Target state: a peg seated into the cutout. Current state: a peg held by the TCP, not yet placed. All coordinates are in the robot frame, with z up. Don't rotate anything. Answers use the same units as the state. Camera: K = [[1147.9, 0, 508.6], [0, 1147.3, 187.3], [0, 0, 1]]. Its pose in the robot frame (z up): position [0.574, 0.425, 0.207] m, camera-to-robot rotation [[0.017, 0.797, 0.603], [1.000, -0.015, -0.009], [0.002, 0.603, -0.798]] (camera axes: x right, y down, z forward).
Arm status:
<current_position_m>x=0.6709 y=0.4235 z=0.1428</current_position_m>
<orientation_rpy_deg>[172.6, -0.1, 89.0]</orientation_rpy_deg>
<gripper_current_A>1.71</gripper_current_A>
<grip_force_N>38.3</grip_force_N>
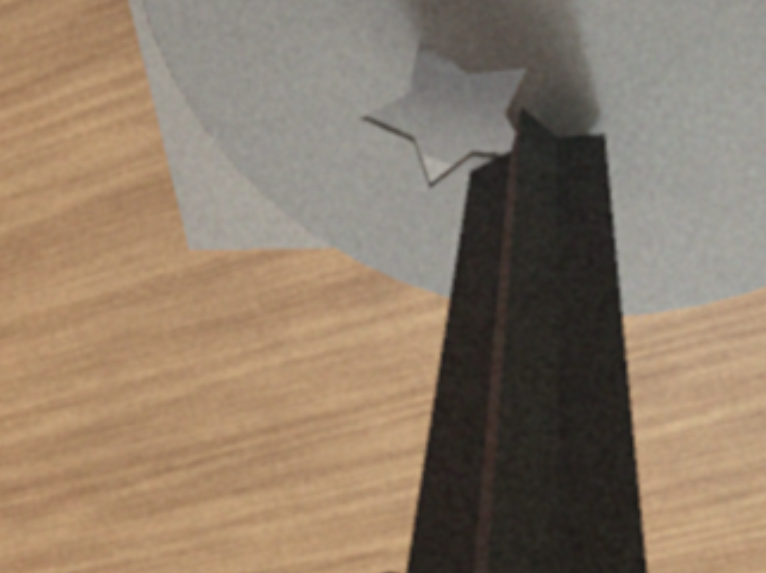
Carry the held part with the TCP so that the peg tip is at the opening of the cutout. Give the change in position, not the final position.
x=-0.0095 y=-0.0150 z=-0.0021
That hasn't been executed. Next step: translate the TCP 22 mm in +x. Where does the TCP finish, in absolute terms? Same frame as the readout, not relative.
x=0.6929 y=0.4235 z=0.1428
